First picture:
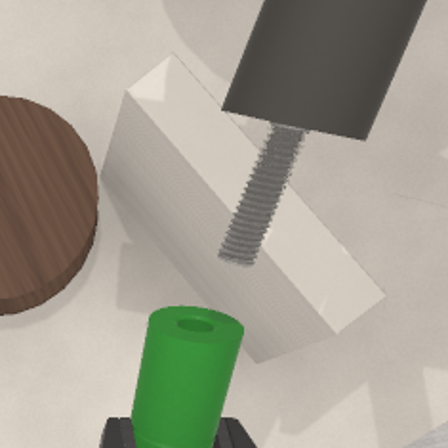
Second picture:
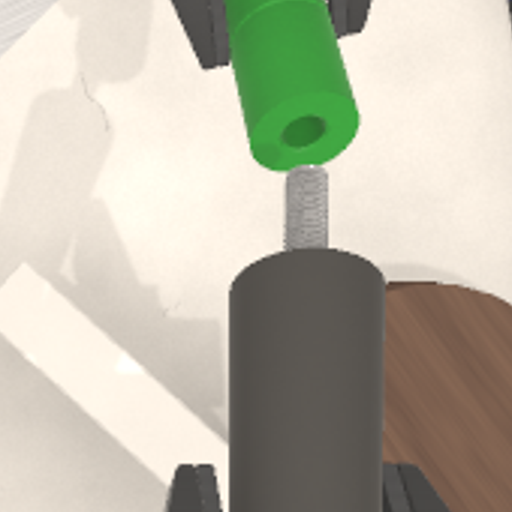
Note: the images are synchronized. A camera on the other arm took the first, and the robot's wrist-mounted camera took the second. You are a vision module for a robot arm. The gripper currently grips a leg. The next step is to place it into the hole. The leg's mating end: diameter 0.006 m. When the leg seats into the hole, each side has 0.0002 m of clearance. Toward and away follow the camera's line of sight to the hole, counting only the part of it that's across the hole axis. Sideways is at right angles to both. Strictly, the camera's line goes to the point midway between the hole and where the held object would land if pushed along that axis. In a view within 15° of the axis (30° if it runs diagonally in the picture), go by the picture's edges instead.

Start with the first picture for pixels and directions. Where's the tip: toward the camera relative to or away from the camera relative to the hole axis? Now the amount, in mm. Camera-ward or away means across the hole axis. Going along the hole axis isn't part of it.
Toward, 3 mm
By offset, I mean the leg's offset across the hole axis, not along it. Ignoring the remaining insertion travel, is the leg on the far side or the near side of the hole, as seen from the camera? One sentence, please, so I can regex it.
It is on the near side.
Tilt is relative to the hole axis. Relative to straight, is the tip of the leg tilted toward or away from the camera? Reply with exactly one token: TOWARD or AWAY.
TOWARD
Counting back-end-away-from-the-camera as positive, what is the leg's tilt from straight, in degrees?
6.2 degrees
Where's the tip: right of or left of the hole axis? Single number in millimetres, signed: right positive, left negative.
4
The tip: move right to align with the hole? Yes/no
No
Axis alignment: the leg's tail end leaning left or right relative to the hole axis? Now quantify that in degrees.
Right, 8.4°
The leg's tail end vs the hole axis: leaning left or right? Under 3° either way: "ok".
Right
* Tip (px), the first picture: (234, 261)
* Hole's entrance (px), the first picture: (195, 323)
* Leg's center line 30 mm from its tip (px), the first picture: (322, 48)
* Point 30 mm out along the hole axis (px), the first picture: (237, 141)
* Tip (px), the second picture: (306, 177)
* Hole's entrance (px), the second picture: (304, 134)
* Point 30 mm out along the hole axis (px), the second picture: (343, 285)
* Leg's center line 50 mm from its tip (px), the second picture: (303, 489)
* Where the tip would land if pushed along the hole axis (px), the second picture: (290, 114)
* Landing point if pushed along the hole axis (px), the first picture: (215, 334)
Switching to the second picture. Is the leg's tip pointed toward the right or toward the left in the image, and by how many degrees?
Toward the right, 10.4°
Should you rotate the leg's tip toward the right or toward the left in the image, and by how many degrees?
Toward the left, 10.4°
